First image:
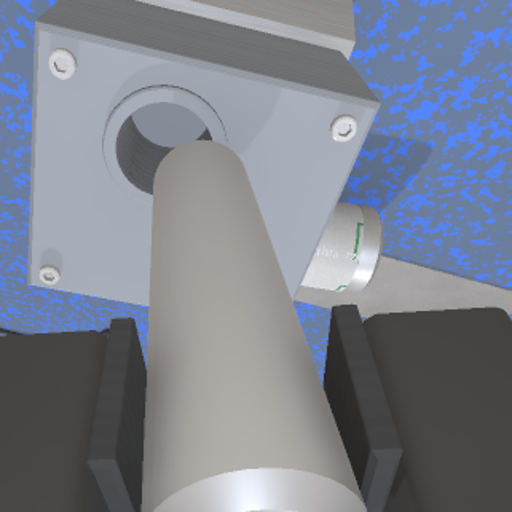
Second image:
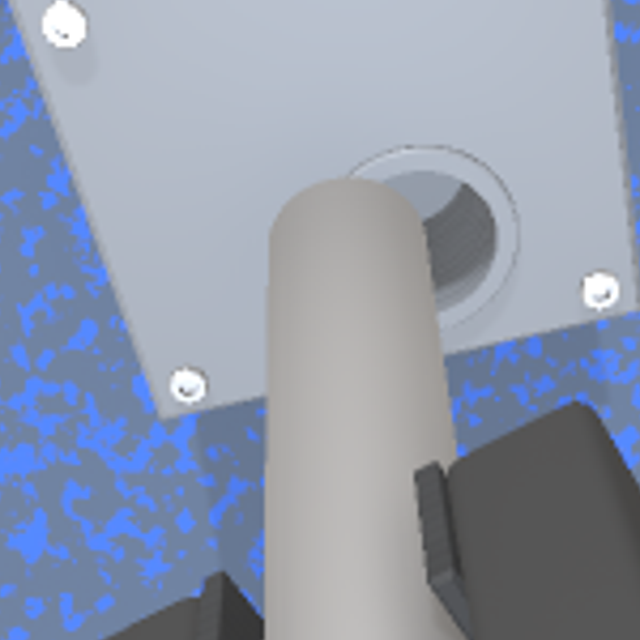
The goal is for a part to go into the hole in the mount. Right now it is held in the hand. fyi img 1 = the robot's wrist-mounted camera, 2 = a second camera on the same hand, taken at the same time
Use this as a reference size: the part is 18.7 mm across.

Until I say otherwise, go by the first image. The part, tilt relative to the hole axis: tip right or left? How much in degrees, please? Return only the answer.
Left, 3°
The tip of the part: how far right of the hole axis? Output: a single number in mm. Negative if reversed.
7.5
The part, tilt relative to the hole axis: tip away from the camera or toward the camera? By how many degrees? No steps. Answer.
Away, 4°
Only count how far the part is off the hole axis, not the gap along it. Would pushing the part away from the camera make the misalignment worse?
Yes
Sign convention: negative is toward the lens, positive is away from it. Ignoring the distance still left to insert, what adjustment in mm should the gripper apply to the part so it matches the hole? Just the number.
-5.1
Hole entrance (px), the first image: (164, 152)
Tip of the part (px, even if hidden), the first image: (200, 183)
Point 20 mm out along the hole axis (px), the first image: (157, 200)
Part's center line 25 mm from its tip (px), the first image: (209, 242)
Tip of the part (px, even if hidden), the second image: (346, 239)
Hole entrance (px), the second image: (417, 246)
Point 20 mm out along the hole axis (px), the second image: (436, 327)
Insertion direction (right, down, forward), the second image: [-0.04, -0.60, 0.80]
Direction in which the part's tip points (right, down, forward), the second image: [-0.01, -0.67, 0.74]
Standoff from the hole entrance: 1.8 mm
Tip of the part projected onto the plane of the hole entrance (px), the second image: (345, 232)
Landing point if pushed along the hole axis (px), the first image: (200, 179)
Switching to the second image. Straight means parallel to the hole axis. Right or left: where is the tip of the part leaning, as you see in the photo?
right
